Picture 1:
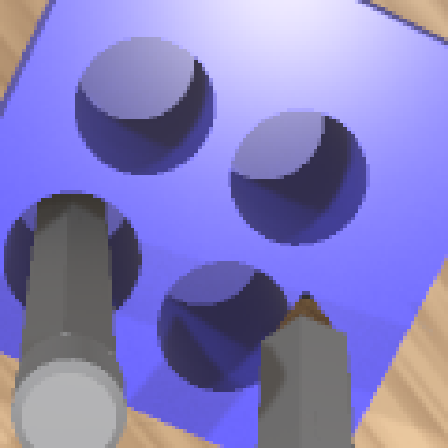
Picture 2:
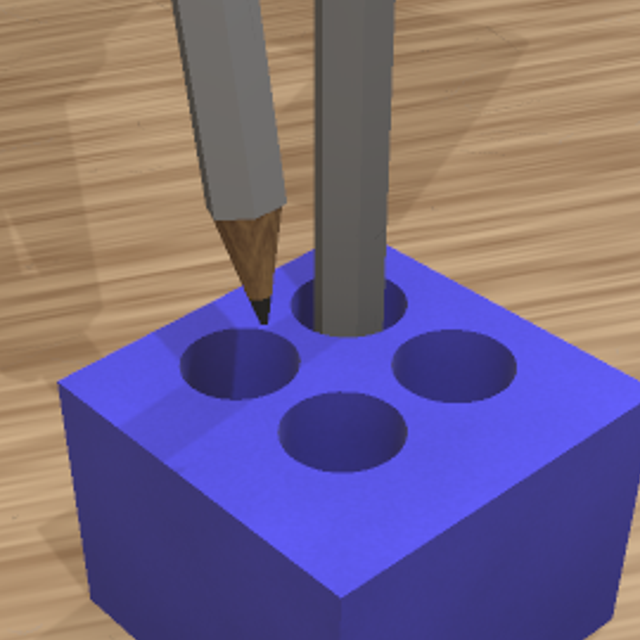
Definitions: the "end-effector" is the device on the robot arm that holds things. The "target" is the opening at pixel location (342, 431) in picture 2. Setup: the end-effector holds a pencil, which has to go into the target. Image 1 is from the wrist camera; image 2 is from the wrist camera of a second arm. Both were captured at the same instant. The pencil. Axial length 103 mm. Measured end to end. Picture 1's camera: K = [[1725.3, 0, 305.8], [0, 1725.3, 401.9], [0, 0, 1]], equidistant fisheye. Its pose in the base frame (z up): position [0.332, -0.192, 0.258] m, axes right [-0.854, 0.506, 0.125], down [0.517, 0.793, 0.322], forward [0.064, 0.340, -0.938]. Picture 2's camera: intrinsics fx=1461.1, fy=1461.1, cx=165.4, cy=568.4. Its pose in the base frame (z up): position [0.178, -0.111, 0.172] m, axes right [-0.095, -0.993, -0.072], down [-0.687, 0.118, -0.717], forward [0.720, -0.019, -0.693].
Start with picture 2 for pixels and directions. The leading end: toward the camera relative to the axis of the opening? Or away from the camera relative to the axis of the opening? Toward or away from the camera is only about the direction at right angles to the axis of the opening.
away
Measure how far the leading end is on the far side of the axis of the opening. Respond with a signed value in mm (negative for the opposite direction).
5
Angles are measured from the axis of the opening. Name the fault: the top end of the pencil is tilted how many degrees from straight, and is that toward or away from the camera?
10 degrees away from the camera
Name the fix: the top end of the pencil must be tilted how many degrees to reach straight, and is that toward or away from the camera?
10 degrees toward the camera
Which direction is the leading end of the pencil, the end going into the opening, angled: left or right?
right
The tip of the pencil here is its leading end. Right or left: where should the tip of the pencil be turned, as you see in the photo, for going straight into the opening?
left
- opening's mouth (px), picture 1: (299, 178)
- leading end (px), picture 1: (306, 295)
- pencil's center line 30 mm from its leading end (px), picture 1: (306, 418)
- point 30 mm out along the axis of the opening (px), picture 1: (332, 232)
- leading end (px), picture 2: (264, 323)
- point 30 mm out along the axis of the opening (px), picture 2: (345, 238)
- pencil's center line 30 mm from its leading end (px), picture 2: (229, 98)
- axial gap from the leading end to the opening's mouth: 14 mm
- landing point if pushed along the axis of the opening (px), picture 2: (266, 409)
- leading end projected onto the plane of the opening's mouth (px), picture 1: (292, 266)
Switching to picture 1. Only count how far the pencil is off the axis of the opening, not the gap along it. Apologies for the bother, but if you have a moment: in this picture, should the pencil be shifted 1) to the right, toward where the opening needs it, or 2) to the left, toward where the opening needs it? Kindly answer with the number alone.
1
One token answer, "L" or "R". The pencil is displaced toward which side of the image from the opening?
L
